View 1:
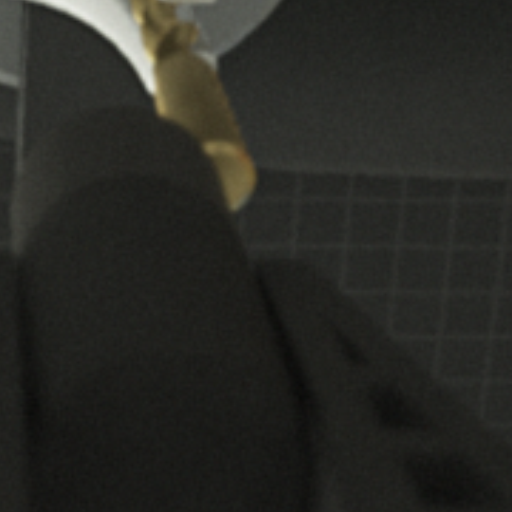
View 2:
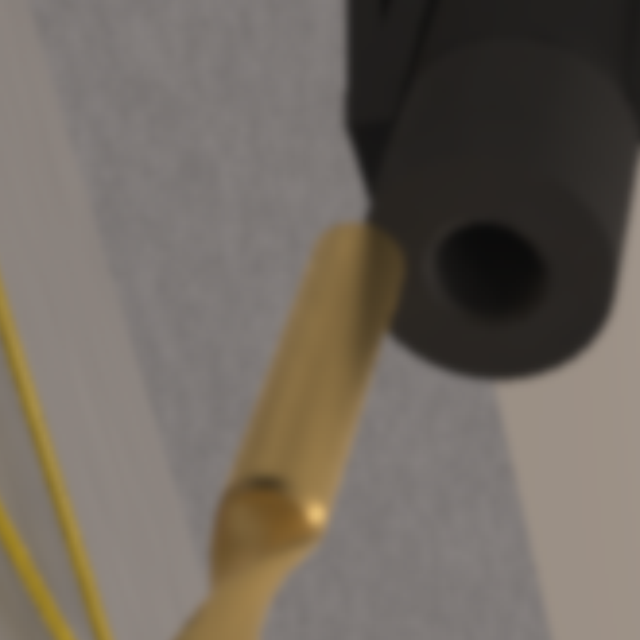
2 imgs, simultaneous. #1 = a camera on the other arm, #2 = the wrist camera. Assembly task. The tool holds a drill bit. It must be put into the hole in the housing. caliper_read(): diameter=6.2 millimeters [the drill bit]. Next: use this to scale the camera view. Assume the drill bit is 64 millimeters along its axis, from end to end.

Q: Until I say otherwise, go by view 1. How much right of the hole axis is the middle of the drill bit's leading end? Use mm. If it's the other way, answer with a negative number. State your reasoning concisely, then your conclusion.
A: Leading end at [218, 181], hole at [118, 208]
Gap along the axis ≈ 0.2 mm
Pushed straight in, it lands at [218, 181]
Its miss has a component of 103.4 px right
Scale that way ≈ 12.14 px/mm
Offset = 103.4 / 12.14 = 8.5 mm
=> 8.5
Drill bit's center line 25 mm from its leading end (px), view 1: [188, 92]
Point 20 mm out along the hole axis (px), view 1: [105, 133]
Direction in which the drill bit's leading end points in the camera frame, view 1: [0.02, 0.18, -0.98]
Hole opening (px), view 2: [486, 273]
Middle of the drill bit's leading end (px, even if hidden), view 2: [359, 257]
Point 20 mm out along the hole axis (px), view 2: [441, 451]
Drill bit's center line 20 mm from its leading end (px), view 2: [299, 433]
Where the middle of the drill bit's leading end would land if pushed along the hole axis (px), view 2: [360, 256]
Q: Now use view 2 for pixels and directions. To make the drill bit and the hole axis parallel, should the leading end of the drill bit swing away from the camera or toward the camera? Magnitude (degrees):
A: 0°
